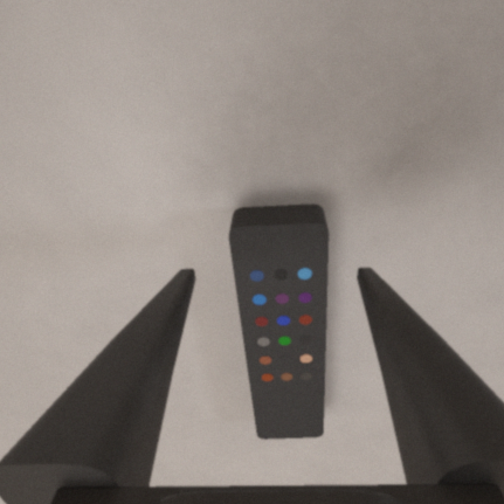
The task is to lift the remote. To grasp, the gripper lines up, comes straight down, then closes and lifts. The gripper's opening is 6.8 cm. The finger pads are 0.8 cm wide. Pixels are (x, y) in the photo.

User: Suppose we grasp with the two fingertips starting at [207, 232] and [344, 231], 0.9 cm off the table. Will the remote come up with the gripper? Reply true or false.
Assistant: true
